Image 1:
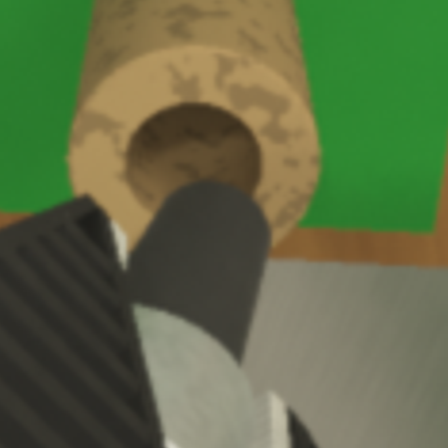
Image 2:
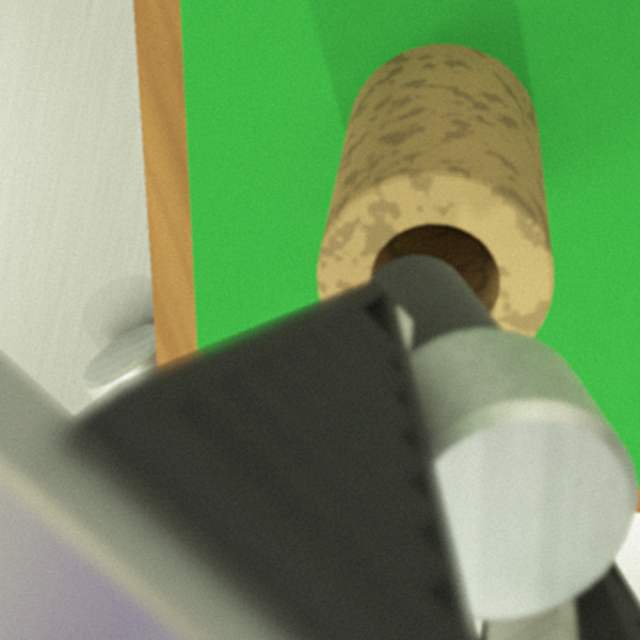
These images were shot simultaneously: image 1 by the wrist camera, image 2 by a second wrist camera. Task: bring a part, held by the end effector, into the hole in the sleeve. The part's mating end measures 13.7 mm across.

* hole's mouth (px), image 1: (193, 165)
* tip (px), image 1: (213, 231)
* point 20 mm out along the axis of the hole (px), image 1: (193, 263)
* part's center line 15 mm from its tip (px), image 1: (174, 321)
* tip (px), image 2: (413, 308)
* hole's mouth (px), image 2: (435, 282)
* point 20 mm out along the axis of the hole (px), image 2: (429, 379)
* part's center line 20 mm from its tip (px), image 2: (458, 399)
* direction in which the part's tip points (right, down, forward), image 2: [-0.20, -0.43, 0.88]
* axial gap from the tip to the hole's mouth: 10 mm
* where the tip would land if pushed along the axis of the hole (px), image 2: (416, 264)
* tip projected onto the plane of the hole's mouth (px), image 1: (212, 185)
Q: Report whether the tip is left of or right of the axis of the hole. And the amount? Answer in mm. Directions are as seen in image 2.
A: left, 2 mm
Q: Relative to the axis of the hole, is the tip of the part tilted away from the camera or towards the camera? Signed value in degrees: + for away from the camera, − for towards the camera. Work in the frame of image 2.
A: +5
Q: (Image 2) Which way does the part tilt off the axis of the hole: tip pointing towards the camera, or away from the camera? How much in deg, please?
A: away, 5°
